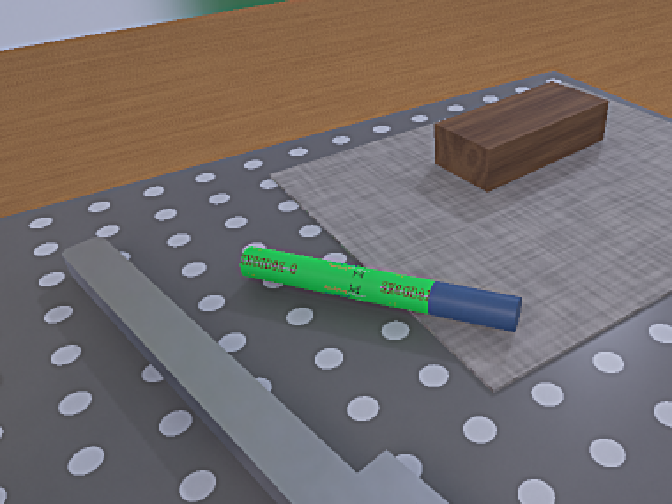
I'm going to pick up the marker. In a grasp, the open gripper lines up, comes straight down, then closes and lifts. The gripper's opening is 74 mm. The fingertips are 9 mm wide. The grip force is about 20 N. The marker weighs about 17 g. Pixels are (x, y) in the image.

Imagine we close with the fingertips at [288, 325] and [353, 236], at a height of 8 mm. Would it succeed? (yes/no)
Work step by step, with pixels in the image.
Way in: clear.
The fingers overlap it by 8 mm from their tips.
Width at the pads: 15 mm
Once gripped, the pads press on it about 5° from head-on.
Weight: about 17 g
Center of mass: [374, 286], 27 mm horizontally from the middle of where it's gripped
The pads can hold that.
Answer: yes
